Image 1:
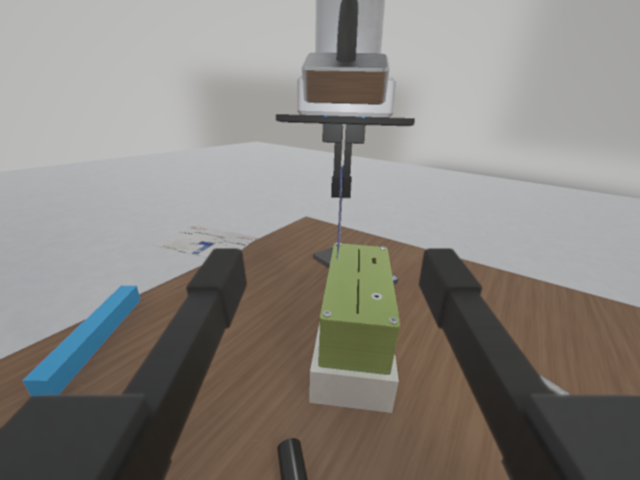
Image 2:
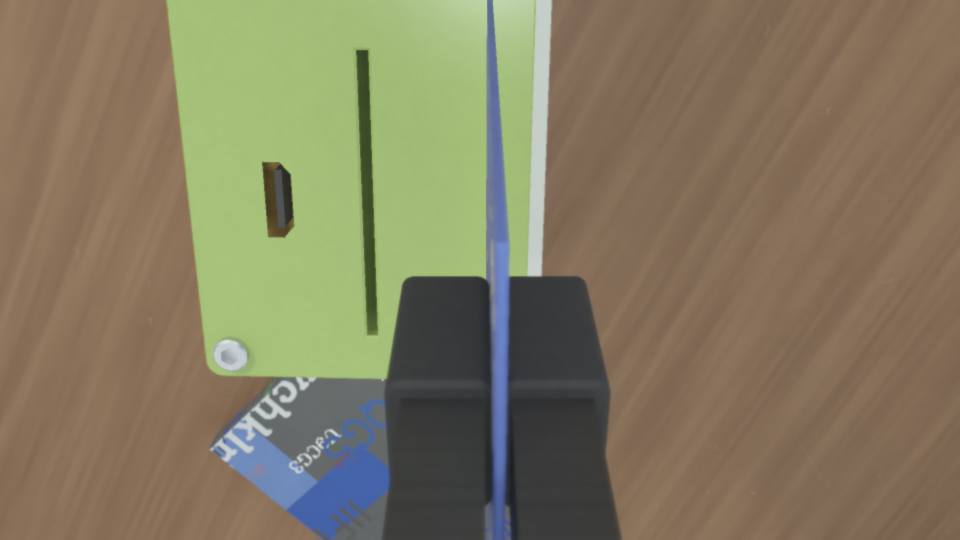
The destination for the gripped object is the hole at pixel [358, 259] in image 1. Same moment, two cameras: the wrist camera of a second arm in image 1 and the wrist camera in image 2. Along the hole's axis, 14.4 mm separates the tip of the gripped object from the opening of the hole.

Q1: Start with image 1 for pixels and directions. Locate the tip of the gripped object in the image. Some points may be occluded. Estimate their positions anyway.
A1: (338, 250)
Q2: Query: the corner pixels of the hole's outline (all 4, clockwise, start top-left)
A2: (358, 248), (360, 248), (359, 272), (357, 271)
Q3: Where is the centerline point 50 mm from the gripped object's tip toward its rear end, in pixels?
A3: (340, 203)
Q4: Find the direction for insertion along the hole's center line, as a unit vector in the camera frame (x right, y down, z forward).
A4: [-0.05, 0.90, 0.44]
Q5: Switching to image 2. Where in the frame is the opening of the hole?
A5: (367, 201)
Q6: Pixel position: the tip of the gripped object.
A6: (488, 165)
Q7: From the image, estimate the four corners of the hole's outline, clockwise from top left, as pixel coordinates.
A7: (355, 51), (368, 51), (377, 335), (366, 335)
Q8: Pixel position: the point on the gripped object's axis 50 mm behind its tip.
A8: (492, 319)
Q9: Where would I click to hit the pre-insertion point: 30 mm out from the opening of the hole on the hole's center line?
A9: (339, 256)
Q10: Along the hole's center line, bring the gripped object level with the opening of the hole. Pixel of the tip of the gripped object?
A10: (490, 146)
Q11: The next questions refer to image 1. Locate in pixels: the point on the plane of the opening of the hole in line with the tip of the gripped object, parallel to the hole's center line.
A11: (337, 262)
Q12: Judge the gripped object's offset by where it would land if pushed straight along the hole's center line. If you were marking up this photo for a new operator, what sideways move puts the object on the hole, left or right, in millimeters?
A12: Right, 22.7 mm
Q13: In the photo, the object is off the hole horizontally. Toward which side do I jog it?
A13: The right side
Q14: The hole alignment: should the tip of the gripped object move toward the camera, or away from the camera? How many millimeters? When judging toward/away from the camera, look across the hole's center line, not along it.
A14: Away, 10.9 mm
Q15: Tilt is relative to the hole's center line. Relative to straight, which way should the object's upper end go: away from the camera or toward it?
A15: Its upper end should go toward the camera.
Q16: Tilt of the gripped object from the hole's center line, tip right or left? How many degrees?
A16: Right, 1 deg
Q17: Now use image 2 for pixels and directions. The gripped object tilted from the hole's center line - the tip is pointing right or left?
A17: Left
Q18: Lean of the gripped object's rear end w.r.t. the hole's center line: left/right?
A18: Right
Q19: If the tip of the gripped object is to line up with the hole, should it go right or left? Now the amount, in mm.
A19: Left, 18.5 mm
